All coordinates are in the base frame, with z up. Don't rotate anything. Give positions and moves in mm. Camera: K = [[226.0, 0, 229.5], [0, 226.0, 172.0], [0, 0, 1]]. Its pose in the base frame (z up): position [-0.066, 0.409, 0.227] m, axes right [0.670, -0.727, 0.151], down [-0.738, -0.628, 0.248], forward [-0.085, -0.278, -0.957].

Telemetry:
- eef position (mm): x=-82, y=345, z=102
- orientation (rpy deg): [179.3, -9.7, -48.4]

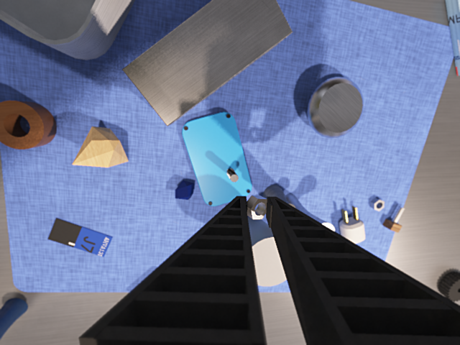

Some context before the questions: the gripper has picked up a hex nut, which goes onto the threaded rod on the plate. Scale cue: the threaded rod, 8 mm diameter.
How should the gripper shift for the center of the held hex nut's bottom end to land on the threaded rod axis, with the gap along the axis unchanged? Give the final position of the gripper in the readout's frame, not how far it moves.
x=-83, y=344, z=102
